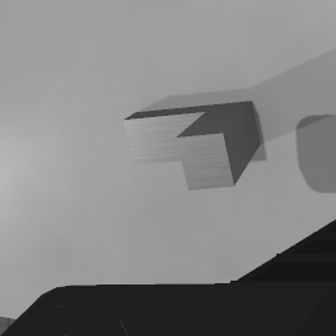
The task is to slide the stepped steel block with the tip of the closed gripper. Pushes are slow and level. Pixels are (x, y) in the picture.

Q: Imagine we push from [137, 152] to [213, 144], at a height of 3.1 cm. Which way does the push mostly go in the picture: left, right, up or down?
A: right

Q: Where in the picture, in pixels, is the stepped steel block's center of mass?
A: [205, 138]

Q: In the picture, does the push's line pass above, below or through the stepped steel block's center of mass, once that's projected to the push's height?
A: Through it

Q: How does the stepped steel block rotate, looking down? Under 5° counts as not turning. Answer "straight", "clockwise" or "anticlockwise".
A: straight
